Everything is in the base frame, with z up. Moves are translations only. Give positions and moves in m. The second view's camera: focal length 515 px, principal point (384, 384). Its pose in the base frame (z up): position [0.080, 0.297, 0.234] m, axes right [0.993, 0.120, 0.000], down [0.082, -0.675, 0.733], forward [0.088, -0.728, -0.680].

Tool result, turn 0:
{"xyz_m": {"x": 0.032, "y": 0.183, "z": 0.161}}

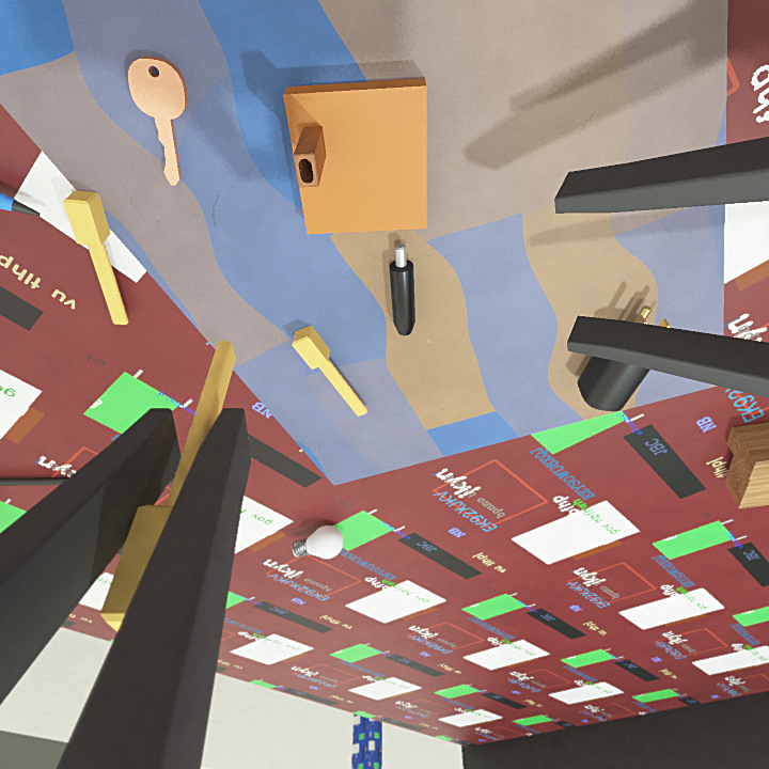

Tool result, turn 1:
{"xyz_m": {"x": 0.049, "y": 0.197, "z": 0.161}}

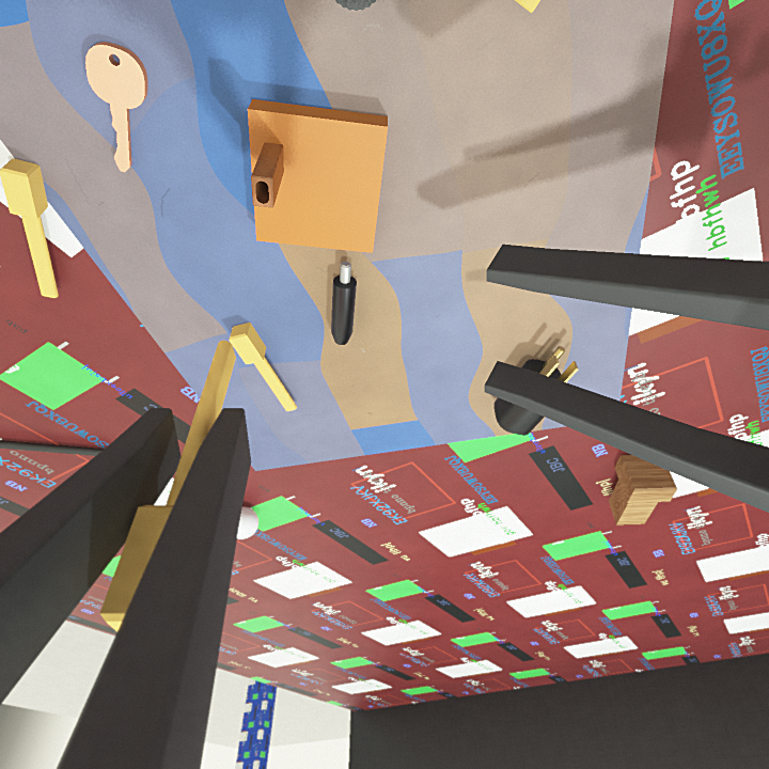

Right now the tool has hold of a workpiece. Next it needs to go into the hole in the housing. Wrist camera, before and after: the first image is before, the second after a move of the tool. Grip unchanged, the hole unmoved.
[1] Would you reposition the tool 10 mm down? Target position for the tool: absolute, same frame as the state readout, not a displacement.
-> {"x": 0.049, "y": 0.197, "z": 0.151}
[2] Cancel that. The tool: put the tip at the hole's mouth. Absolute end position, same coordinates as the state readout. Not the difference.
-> {"x": 0.045, "y": 0.200, "z": 0.077}
